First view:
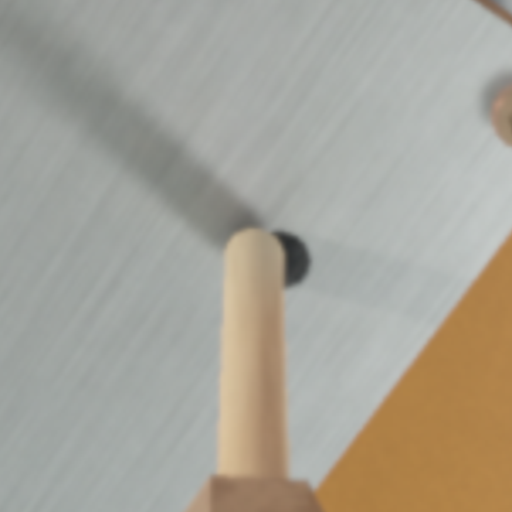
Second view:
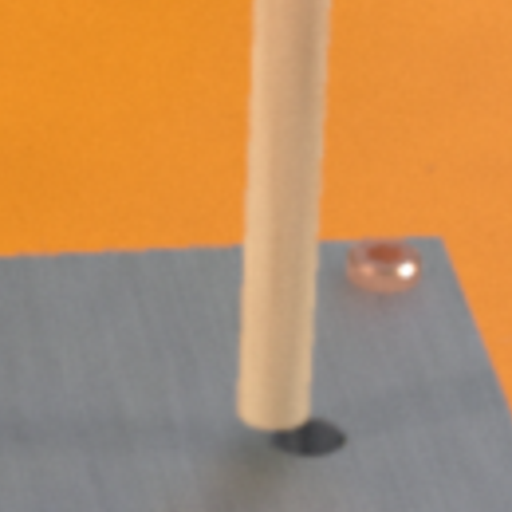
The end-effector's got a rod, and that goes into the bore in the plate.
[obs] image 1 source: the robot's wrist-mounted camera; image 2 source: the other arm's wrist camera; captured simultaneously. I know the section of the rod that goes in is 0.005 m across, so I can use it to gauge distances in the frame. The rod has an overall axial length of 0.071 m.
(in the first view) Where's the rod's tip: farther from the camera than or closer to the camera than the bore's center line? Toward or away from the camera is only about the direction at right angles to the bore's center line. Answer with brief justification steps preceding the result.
The first view: tip at (254, 255), bore at (279, 261)
The second view: tip at (273, 411), bore at (307, 436)
Let g be the gap along the axis, d the offset away from the first view's camera, and s the offset to the right in the first view
s ≈ -2.2 mm
In the first view it looks -0.5 mm out along the axis: 0.35 g + 0.94 d + 0.02 s = -0.5
In the second view it looks 1.6 mm out along the axis: 0.86 g - 0.35 d + 0.37 s = 1.6
Solving: g = 2.3 mm, d = -1.3 mm
=> closer
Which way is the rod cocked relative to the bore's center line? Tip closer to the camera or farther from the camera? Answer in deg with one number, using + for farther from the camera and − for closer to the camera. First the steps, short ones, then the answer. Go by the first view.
Tip at (254, 255)
30 mm back along its center line: (254, 396)
If it were straight, that would be at (254, 396)
The difference has a component of 0.0 px closer to the camera
At about 12.37 px/mm, that's 0.0 / 12.37 = 0.0 mm
Its rear end leans asin(0.0 / 30) = 0° that way
=> 0
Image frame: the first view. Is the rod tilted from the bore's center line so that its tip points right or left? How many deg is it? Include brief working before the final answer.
Tip at (254, 255)
30 mm back along its center line: (254, 396)
If it were straight, that would be at (254, 396)
The difference has a component of 0.0 px left
At about 13.44 px/mm, that's 0.0 / 13.44 = 0.0 mm
Its rear end leans asin(0.0 / 30) = 0° that way
=> 0 degrees
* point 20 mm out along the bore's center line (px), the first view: (281, 348)
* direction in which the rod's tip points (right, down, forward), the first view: [0.00, -0.40, 0.92]
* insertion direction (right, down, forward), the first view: [0.00, -0.40, 0.92]
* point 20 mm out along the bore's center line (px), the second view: (320, 181)
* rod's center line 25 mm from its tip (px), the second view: (288, 86)
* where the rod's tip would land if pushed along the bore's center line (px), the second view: (272, 439)
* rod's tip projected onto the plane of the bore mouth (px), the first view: (254, 247)
